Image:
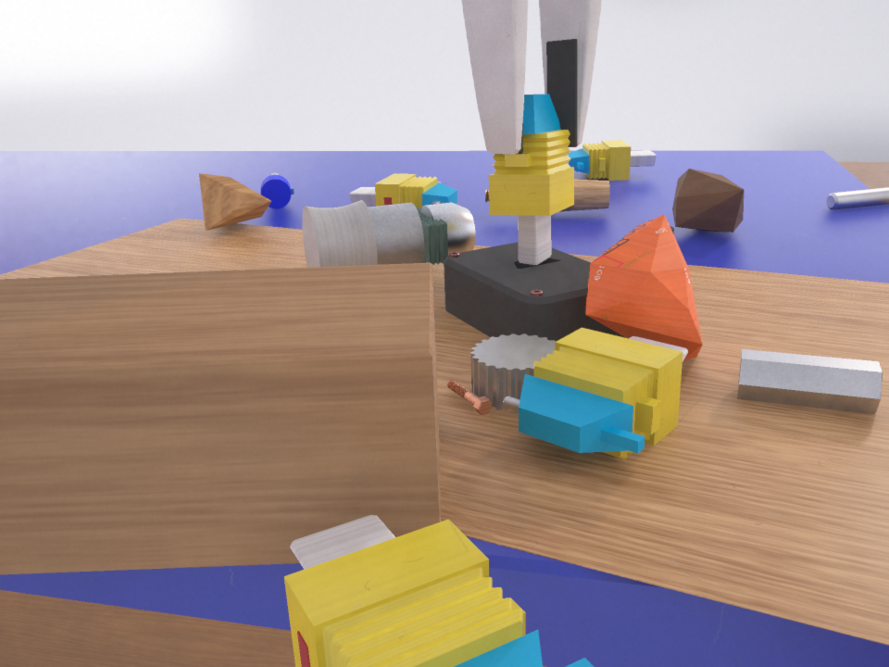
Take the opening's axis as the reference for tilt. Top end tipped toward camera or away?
away

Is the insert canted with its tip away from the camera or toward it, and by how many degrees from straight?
Tip toward the camera, 5°

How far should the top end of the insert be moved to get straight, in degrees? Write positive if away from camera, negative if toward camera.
-5°
